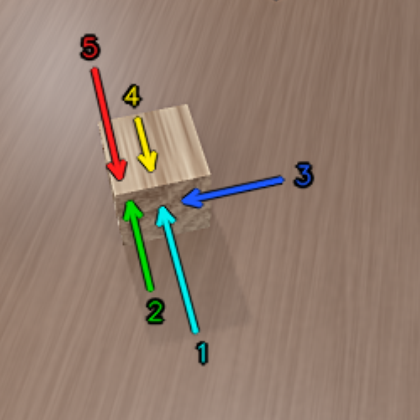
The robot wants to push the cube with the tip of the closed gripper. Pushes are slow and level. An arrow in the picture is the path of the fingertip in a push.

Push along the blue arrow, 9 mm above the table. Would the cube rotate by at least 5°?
Yes.
